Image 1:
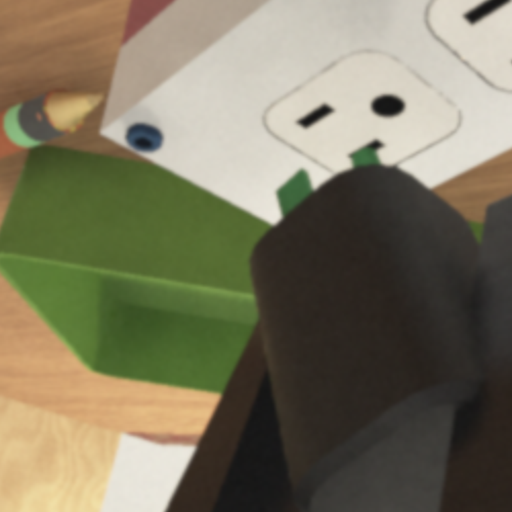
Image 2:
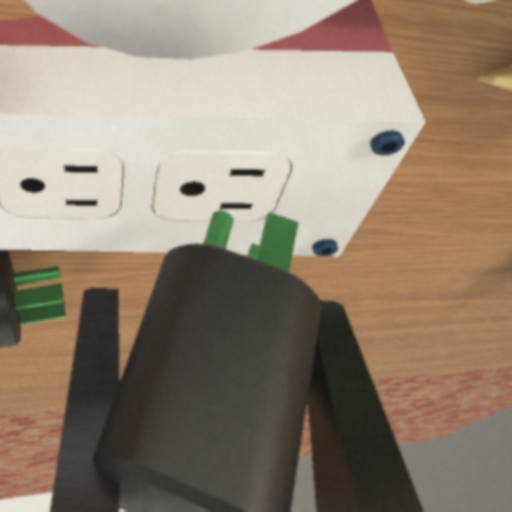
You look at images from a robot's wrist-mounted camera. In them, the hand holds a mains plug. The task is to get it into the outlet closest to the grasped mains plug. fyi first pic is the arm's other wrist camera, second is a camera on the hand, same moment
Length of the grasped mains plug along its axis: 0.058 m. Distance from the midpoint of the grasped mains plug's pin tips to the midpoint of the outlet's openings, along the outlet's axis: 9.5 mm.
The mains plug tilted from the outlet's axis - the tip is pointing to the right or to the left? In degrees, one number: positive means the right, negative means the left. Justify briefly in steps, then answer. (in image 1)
Tip at (338, 179)
50 mm back along its center line: (424, 426)
If it were straight, that would be at (328, 476)
The difference has a component of 91.9 px to the right
At about 7.63 px/mm, that's 91.9 / 7.63 = 12.0 mm
Its tail end leans asin(12.0 / 50) = 14° that way, so its tip points to the left
Final answer: -14

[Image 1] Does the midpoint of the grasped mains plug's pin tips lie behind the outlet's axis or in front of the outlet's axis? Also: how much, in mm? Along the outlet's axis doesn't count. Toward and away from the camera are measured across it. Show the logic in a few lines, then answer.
Image 1: tip at (338, 179), outlet at (362, 121)
Image 2: tip at (249, 225), outlet at (218, 189)
Let g be the gap along the axis, d the offset away from image 1's camera, and s the offset to the right in image 1
s ≈ -3.8 mm
In image 1 it looks 9.8 mm out along the axis: 0.76 g + 0.65 d + 0.01 s = 9.8
In image 2 it looks 8.4 mm out along the axis: 0.81 g - 0.3 d - 0.5 s = 8.4
Solving: g = 9.5 mm, d = 4.0 mm
Final answer: behind, 4.0 mm

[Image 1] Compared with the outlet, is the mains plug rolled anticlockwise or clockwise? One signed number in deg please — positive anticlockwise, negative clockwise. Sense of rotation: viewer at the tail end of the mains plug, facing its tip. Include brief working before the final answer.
Across its tip, its midline runs from (304, 208) to (374, 148)
Matched to the outlet, that would run from (306, 209) to (372, 147)
So it's rolled about 3° clockwise
Final answer: -3

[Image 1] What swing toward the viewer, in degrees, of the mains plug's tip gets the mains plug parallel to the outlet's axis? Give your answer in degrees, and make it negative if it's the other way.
15

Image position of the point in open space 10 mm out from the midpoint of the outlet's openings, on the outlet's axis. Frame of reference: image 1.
(361, 167)

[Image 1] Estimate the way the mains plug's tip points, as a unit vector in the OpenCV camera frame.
[-0.28, -0.66, 0.69]

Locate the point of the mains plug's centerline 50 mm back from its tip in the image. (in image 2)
(187, 466)

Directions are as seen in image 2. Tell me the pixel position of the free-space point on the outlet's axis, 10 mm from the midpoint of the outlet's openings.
(224, 227)

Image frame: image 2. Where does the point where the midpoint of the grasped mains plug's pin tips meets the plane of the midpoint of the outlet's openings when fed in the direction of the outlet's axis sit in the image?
(243, 189)

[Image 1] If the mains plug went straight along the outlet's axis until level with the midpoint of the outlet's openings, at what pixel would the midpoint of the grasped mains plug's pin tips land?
(340, 135)

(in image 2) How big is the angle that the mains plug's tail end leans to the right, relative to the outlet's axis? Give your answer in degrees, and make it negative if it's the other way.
-19

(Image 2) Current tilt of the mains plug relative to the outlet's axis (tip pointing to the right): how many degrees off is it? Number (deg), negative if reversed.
19
